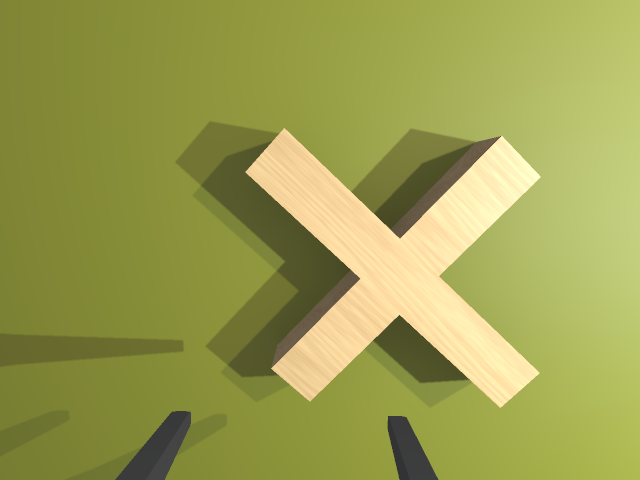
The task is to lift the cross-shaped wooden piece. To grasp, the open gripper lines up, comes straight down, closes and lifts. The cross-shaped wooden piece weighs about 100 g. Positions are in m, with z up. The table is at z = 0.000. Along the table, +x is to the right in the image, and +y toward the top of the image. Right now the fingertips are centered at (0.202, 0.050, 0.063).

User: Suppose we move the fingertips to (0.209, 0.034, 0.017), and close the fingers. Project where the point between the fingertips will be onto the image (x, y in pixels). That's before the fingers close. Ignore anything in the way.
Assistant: (311, 386)

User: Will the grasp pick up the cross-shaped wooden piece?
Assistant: No.
